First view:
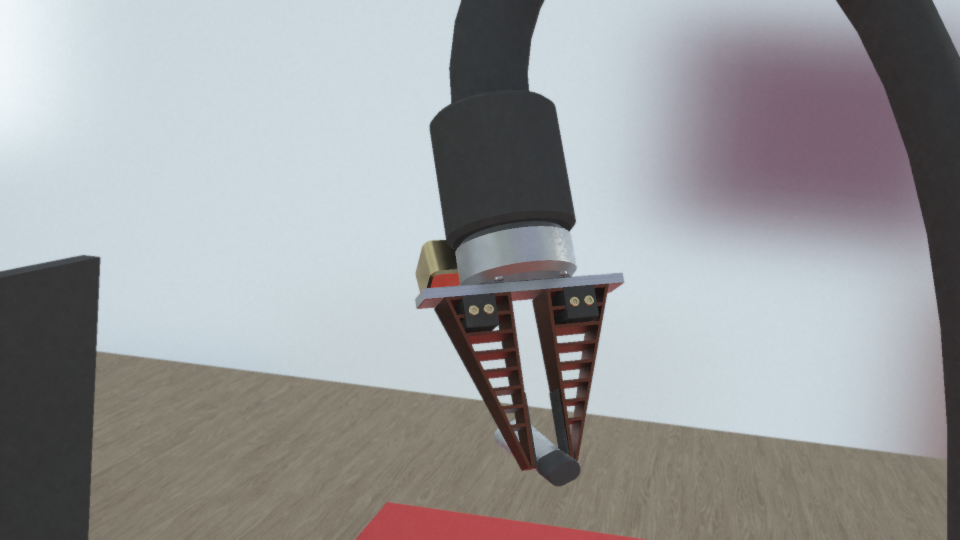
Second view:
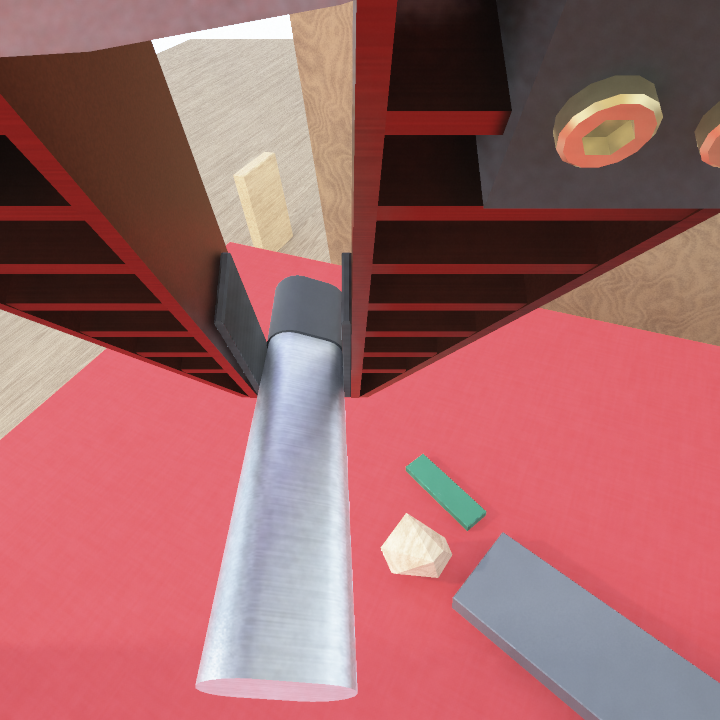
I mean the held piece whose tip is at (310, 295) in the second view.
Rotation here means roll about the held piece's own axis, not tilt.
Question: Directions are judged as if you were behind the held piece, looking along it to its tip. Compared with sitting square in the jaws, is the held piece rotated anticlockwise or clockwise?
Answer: Clockwise
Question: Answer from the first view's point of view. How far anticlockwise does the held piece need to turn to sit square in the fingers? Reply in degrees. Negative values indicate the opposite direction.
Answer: -20
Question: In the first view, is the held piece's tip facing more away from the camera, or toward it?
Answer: Toward
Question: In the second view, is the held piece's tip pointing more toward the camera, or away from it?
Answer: Away
